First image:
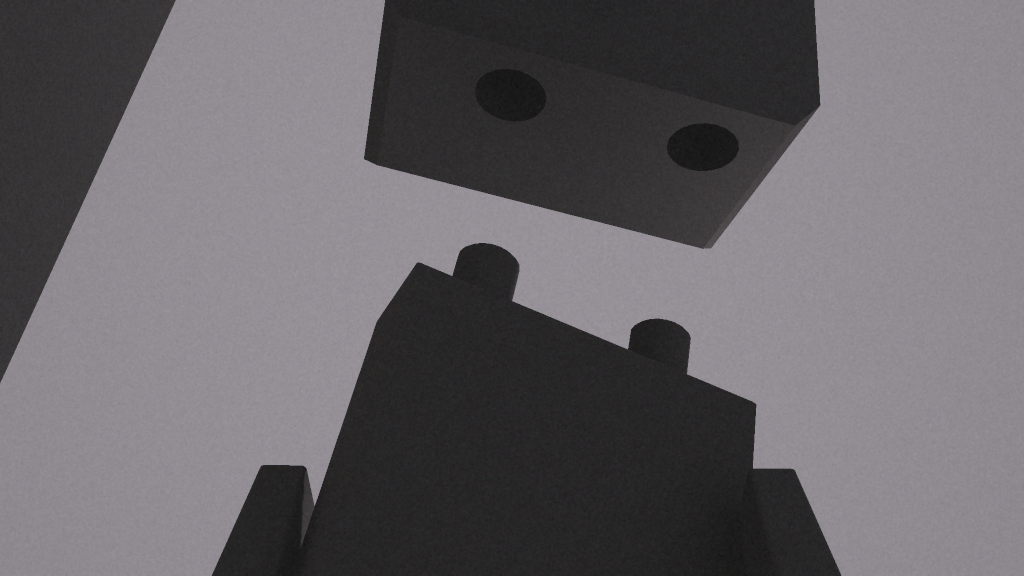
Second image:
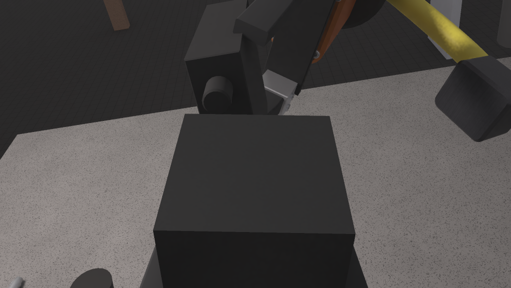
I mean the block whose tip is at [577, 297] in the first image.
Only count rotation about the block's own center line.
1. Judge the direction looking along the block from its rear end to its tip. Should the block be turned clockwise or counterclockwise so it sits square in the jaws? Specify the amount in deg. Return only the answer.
counterclockwise, 25°

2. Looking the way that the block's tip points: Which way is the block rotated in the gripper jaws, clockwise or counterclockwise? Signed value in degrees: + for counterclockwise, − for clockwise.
-25

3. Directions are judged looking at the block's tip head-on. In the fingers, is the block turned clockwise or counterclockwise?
counterclockwise
